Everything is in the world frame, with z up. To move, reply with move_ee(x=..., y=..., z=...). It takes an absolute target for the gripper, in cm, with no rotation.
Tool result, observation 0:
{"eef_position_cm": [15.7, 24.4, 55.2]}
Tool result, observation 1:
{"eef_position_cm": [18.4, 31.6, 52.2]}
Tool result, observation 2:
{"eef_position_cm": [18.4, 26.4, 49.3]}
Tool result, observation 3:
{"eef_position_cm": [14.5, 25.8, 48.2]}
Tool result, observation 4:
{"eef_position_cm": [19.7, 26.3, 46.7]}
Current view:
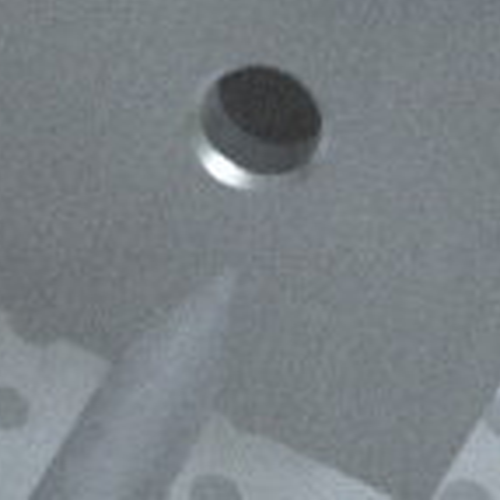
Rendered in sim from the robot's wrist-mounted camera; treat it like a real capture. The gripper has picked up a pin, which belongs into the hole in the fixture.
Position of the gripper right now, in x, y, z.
[19.7, 26.3, 46.7]
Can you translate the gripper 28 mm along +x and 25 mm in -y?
move_ee(x=22.5, y=23.8, z=46.7)
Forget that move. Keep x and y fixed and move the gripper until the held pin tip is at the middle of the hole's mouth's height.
move_ee(x=19.7, y=26.3, z=45.2)
